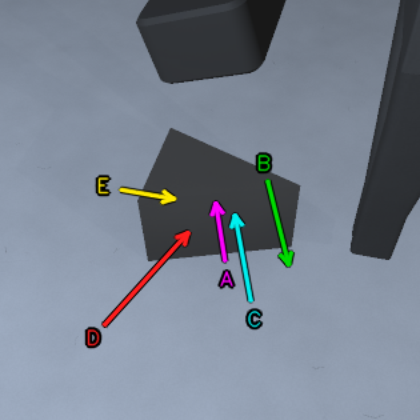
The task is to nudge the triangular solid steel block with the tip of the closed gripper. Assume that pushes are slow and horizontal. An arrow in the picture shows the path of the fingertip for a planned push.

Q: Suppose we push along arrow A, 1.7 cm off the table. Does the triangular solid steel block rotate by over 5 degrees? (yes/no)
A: yes
